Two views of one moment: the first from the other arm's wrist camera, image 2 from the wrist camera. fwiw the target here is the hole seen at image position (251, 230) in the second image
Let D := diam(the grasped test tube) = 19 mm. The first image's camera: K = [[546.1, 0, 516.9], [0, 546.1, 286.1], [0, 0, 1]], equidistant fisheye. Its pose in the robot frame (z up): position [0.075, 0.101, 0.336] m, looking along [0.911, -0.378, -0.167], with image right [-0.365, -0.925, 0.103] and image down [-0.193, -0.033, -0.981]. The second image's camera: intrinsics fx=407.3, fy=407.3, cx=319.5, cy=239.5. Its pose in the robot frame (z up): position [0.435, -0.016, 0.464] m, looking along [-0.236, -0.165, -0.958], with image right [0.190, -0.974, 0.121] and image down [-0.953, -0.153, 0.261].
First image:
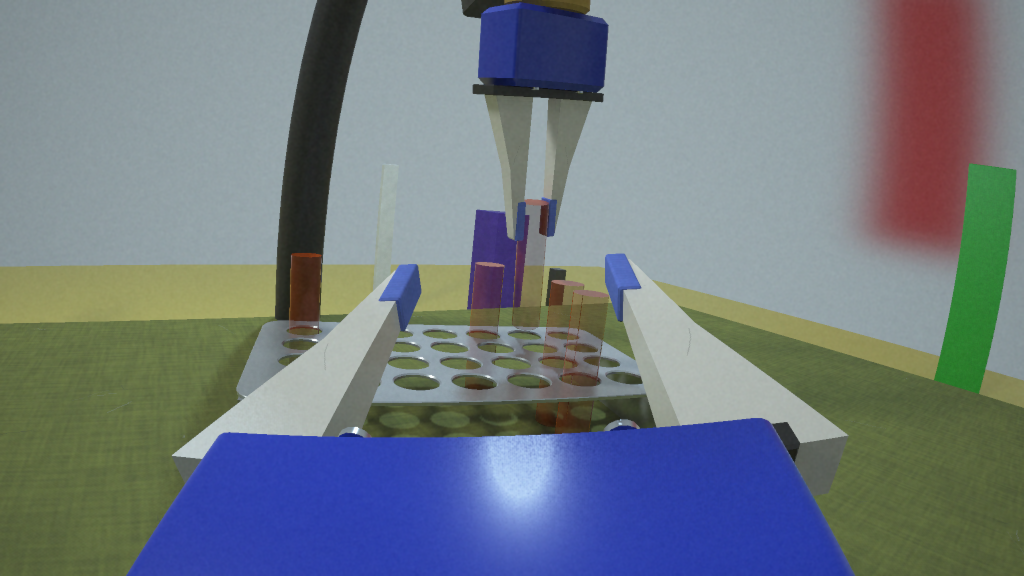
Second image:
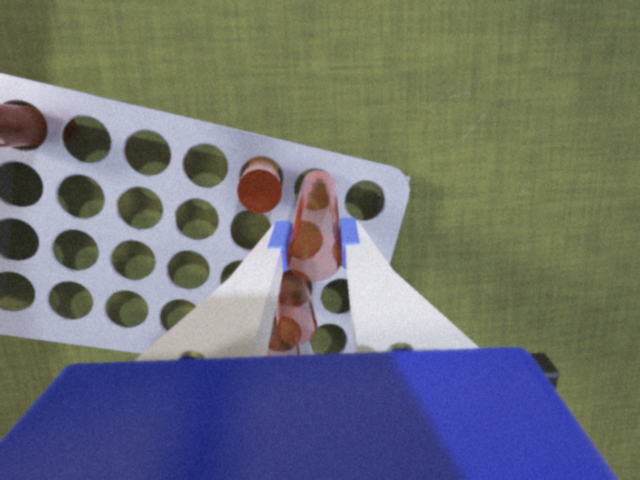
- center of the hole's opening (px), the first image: (496, 347)
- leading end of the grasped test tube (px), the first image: (525, 325)
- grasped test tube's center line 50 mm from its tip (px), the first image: (530, 256)
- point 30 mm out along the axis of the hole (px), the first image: (500, 300)
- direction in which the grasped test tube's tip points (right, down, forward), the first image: [-0.06, 0.93, 0.35]
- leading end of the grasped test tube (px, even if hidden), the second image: (318, 187)
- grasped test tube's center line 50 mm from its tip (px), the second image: (316, 220)
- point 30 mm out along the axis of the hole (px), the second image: (248, 245)
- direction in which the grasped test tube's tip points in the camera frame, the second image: [0.02, -0.39, 0.92]
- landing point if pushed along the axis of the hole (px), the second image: (317, 186)
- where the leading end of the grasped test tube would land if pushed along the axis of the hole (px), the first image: (524, 333)
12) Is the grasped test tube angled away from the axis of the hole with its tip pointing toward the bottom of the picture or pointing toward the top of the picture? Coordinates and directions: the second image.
up
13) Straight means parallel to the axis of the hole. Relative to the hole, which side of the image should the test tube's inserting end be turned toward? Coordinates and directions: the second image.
Left
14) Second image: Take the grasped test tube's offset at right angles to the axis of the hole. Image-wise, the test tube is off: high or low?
High
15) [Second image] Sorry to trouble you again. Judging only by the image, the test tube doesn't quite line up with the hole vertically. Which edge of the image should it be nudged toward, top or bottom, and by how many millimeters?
Bottom, 24.2 mm
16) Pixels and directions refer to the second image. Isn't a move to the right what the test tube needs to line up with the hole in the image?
No
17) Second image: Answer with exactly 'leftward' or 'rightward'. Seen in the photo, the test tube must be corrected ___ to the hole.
leftward
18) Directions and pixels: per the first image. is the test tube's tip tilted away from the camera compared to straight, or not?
yes
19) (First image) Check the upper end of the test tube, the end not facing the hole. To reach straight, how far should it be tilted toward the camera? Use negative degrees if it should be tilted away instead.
-11°
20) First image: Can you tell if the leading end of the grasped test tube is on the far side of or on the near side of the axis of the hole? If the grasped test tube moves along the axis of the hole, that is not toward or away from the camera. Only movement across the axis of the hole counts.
far side
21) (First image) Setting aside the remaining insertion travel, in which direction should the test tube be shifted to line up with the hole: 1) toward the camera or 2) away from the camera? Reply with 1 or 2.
1
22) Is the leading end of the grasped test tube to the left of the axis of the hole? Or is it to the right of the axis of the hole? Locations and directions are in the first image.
right
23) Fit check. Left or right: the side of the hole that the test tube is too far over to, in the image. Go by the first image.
Right
